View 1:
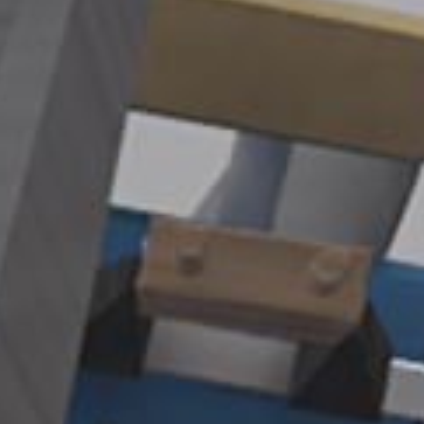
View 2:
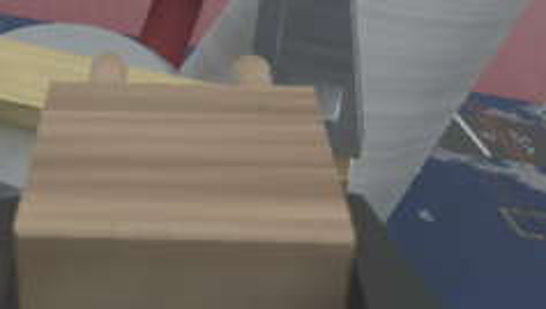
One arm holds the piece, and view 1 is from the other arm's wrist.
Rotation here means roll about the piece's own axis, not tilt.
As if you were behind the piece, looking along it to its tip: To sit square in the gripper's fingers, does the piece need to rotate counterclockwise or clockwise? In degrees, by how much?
2.1° counterclockwise

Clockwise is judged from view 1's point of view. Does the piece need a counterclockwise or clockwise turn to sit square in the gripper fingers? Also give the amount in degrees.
2.1° clockwise
